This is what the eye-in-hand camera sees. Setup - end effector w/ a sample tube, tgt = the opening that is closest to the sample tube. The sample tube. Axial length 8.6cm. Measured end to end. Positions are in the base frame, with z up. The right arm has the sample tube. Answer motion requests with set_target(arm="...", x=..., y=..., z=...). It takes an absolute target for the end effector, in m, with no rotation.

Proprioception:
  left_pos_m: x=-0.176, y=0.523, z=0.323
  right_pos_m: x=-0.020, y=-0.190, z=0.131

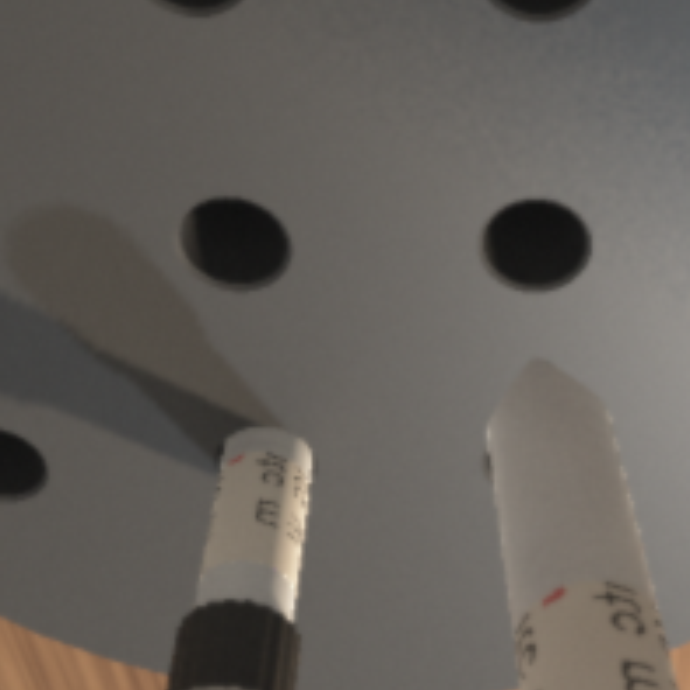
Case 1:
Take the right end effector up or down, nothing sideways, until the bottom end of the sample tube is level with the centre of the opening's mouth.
set_target(arm="right", x=-0.020, y=-0.190, z=0.093)
